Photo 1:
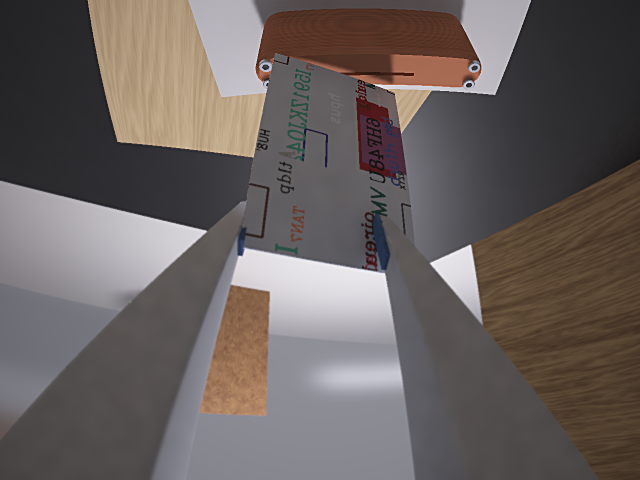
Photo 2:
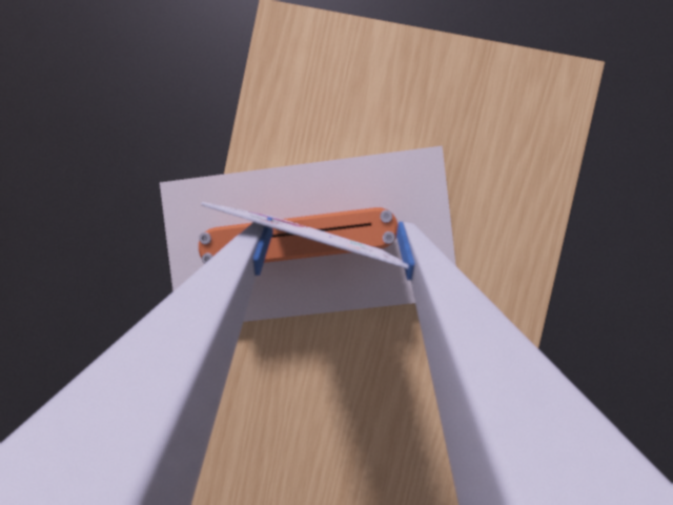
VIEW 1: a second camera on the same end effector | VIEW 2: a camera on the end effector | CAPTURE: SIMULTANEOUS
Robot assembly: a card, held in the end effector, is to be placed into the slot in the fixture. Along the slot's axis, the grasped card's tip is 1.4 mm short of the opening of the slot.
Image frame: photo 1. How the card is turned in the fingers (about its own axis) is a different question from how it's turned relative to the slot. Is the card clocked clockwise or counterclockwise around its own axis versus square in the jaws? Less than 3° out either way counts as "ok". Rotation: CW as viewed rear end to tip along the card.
Clockwise

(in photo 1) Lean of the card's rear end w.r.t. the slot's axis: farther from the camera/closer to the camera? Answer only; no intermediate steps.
Closer

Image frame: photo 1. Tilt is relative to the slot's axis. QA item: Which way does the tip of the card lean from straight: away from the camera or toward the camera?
The tip leans 3° away from the camera.

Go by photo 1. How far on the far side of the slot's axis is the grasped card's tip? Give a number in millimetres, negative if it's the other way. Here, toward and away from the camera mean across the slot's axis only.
-2

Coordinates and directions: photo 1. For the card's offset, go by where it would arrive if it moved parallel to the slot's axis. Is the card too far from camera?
No

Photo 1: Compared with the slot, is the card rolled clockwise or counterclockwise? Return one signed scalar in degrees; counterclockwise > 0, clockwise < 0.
-24

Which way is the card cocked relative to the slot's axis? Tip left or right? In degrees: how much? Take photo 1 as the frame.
Right, 2°

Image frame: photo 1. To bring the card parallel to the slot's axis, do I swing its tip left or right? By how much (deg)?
Left, 2°
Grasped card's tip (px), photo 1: [337, 72]
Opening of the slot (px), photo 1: [350, 73]
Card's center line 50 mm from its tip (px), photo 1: [337, 163]
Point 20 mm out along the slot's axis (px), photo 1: [353, 105]
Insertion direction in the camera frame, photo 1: [0.00, -0.91, 0.42]
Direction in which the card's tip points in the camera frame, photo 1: [0.03, -0.89, 0.46]
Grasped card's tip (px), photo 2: [326, 233]
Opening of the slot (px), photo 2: [314, 231]
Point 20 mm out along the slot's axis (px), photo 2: [308, 229]
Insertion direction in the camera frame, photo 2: [0.05, -0.02, 1.00]
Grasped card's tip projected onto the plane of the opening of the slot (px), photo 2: [326, 233]
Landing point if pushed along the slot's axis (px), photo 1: [337, 70]

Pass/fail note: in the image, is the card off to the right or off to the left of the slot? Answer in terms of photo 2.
Off to the right

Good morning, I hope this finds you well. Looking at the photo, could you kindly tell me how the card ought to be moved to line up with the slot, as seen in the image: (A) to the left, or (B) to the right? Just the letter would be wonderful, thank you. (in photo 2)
A
